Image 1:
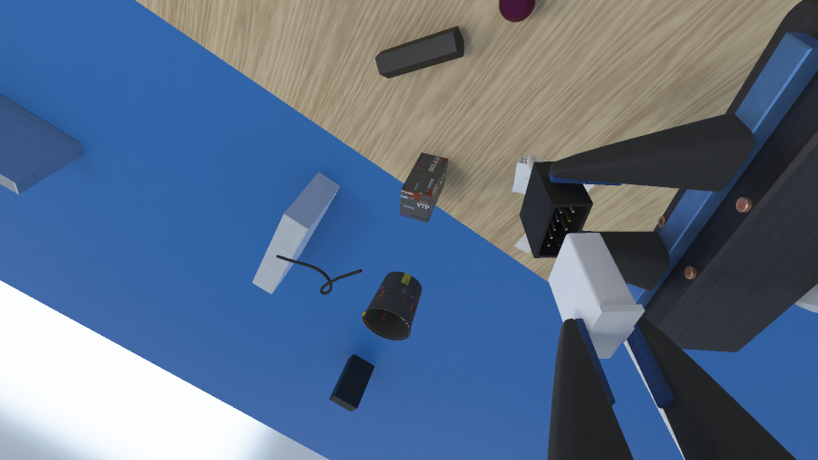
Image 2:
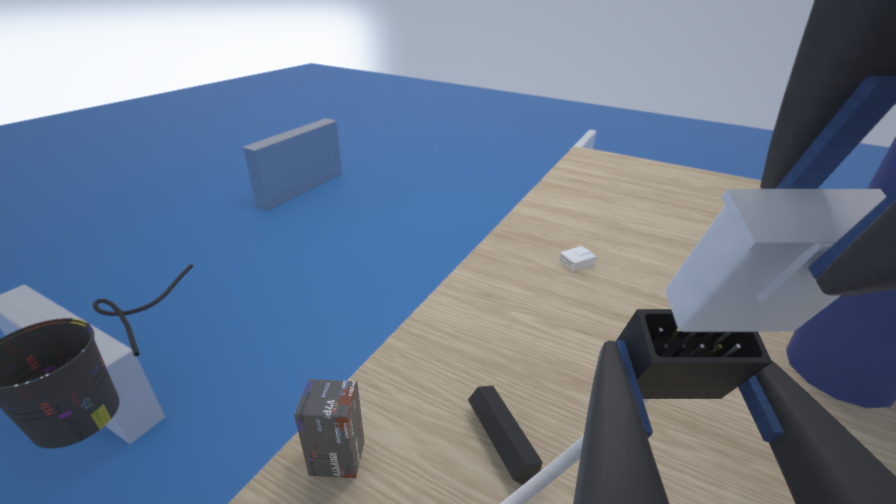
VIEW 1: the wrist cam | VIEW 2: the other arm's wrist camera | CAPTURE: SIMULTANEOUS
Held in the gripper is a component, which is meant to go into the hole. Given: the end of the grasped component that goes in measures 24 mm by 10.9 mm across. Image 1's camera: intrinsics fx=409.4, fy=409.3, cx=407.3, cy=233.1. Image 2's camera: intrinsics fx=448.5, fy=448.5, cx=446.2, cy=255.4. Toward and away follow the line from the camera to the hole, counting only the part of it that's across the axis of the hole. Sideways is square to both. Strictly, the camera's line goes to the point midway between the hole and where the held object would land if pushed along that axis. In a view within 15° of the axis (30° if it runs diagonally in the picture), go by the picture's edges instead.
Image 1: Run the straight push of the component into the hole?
Yes. It's lined up and straight, so push it straight in.

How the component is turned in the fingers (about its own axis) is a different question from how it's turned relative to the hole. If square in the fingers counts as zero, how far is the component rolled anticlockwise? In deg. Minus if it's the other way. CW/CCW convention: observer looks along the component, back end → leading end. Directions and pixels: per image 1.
0
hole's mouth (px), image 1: (561, 232)
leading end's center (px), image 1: (572, 257)
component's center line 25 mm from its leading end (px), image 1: (600, 322)
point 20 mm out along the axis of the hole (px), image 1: (580, 277)
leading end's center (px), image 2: (727, 309)
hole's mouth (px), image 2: (702, 334)
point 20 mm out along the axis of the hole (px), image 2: (748, 288)
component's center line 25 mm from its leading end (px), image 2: (802, 233)
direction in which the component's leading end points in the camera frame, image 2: [0.00, 0.60, 0.80]
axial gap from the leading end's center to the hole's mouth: 11.8 mm
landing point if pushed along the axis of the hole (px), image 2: (702, 334)
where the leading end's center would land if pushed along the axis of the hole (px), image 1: (561, 232)
